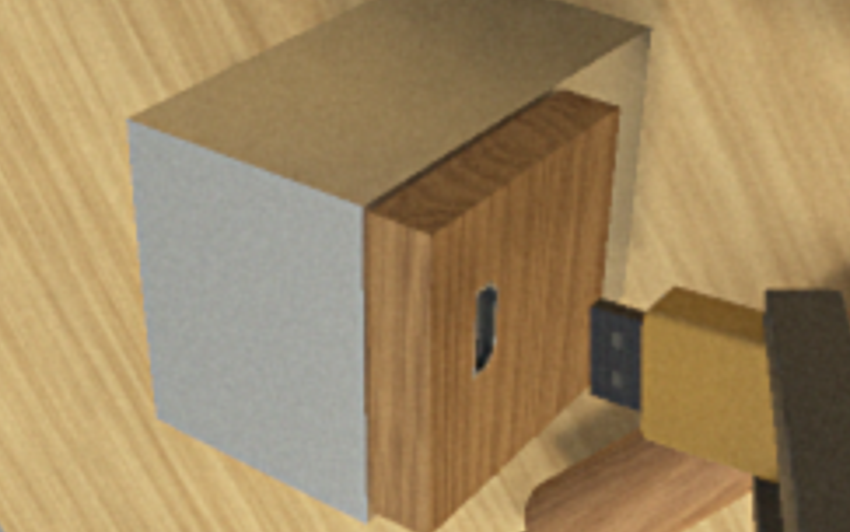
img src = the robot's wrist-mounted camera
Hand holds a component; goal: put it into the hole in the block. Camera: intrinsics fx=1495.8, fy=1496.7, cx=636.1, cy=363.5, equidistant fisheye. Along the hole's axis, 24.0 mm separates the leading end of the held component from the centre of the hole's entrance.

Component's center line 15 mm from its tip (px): (697, 374)
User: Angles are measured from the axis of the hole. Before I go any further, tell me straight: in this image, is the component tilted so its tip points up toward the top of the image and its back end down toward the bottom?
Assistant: No
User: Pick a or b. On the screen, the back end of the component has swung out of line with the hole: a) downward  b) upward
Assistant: b
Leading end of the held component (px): (597, 343)
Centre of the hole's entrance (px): (485, 327)
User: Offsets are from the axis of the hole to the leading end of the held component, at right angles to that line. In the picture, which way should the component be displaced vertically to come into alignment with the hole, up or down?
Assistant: Down
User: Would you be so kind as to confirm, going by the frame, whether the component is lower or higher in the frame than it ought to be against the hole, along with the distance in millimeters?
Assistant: Higher, 4 mm
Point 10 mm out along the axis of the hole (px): (542, 349)
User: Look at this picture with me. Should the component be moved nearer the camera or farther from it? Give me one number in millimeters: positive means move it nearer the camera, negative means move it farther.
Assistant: -16 mm
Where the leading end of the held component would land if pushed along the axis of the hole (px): (449, 285)
